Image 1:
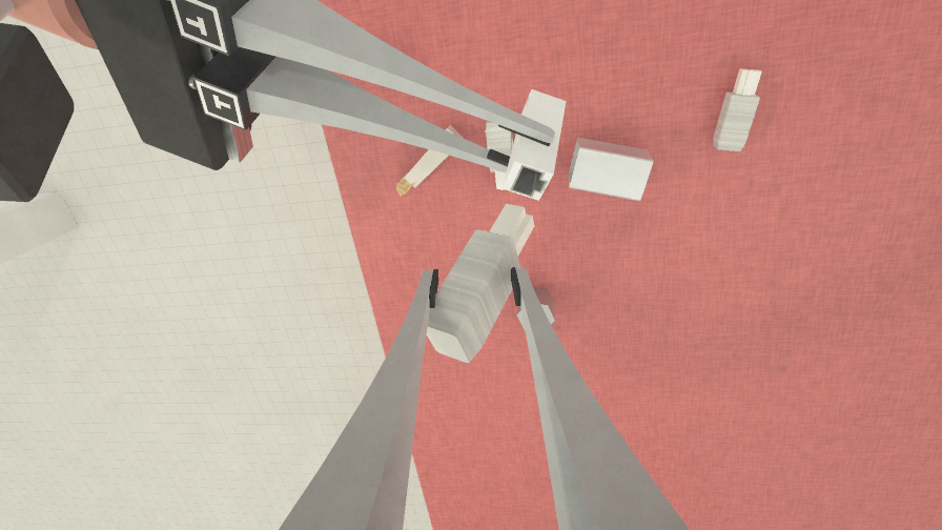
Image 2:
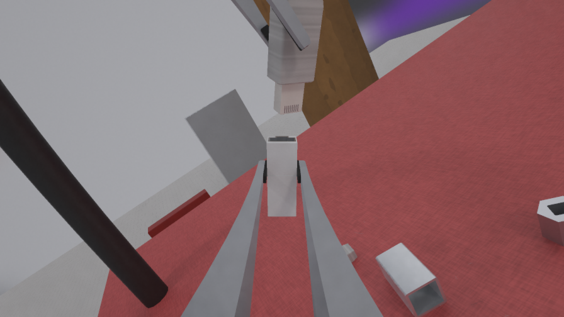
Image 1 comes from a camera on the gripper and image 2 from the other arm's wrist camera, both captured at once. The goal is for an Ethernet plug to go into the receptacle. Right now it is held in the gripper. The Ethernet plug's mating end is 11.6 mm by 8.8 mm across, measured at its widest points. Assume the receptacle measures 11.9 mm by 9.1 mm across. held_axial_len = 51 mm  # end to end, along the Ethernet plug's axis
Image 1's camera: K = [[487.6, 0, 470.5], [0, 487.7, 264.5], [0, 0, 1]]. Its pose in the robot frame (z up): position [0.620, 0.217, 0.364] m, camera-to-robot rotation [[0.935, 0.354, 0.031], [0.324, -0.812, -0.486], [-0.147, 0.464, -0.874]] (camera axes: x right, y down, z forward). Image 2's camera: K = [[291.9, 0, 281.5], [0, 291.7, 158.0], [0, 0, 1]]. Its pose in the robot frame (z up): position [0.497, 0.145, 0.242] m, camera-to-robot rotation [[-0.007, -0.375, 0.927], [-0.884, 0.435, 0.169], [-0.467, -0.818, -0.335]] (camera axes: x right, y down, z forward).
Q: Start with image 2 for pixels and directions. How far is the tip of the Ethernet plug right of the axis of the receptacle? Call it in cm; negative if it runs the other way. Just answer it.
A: 0.26
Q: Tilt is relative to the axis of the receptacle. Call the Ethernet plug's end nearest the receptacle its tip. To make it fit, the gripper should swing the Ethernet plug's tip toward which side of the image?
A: Right
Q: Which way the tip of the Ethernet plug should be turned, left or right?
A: It should be turned to the right.
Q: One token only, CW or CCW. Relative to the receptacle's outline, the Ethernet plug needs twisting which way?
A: CW
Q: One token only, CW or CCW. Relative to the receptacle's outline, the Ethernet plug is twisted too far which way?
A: CCW
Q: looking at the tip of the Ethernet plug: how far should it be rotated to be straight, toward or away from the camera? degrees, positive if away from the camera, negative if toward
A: -14°
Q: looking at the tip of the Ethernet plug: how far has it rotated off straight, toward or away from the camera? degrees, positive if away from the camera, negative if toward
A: +14°
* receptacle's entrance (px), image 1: (527, 181)
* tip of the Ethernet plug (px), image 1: (518, 217)
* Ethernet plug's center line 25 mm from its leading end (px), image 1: (485, 274)
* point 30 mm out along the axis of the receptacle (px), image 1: (512, 251)
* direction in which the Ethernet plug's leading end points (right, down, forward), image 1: [0.45, -0.75, 0.48]
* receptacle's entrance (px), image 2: (281, 139)
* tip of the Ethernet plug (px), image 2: (287, 110)
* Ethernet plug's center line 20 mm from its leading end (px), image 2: (291, 68)
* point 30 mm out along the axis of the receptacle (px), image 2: (281, 75)
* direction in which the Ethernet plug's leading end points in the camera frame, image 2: [-0.07, 0.85, 0.52]
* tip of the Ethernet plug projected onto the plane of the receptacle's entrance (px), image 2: (287, 139)
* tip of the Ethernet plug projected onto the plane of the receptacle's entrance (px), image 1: (525, 186)
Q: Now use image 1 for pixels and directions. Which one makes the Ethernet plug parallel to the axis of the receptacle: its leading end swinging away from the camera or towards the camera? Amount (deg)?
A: 2° away
